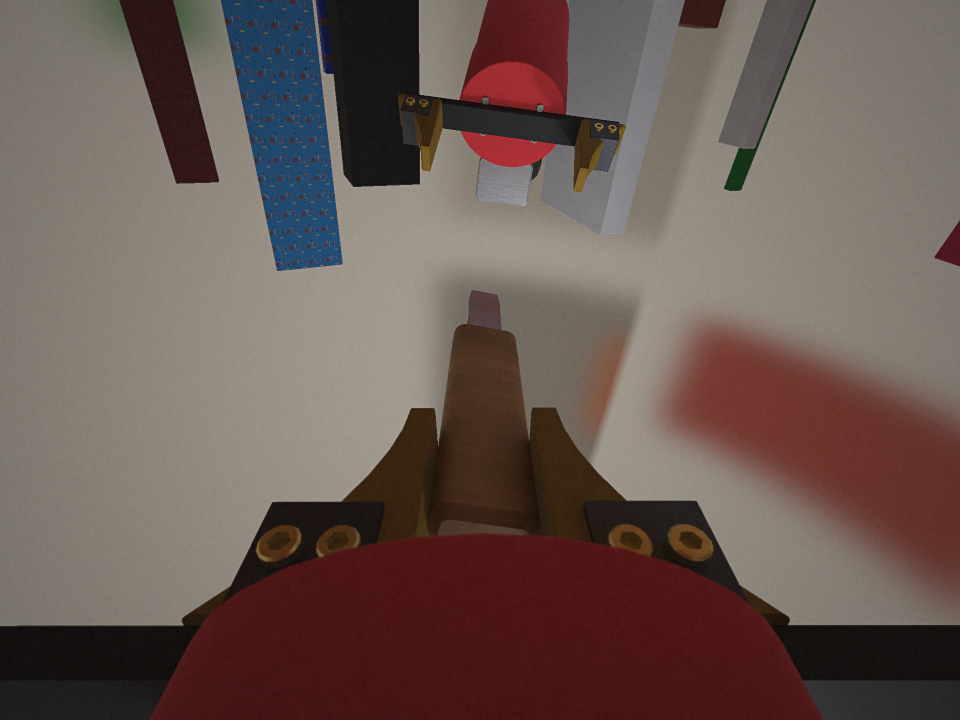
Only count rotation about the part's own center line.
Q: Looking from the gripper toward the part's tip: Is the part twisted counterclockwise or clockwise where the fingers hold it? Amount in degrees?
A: 12° clockwise
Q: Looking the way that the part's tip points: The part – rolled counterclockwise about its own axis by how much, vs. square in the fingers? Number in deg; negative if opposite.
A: -12
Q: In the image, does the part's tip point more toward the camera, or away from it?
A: Away
